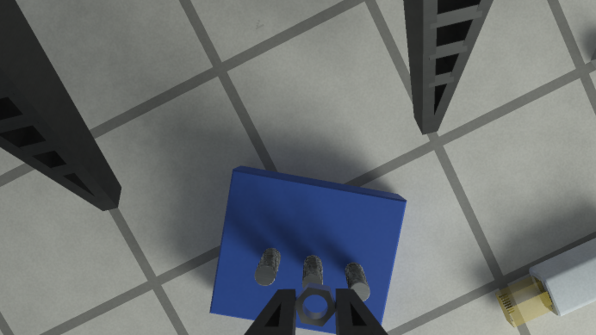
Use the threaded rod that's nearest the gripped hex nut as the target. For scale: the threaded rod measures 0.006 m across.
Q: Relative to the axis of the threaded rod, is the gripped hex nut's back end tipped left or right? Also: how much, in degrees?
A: left, 3°
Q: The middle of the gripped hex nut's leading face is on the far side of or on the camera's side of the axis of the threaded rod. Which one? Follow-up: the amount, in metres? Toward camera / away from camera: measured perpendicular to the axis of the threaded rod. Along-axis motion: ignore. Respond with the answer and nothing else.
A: far side, 0.0030 m
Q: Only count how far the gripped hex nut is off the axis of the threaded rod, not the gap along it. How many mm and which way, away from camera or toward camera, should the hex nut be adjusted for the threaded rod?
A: 3.0 mm toward the camera.
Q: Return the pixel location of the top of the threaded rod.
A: [312, 284]
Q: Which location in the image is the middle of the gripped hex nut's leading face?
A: [316, 301]
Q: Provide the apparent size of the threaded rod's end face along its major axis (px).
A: 21 px
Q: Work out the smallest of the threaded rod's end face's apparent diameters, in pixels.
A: 20 px
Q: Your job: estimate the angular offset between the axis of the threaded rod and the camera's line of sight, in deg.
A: 17°
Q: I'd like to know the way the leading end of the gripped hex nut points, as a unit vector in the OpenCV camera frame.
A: [0.04, -0.09, 1.00]
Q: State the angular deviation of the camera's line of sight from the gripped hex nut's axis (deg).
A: 17°
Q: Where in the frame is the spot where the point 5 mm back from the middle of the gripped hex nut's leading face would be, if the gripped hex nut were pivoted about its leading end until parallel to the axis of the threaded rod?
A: [316, 307]
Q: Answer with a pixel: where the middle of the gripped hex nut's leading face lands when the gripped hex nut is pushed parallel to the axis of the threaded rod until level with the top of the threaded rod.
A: [316, 294]
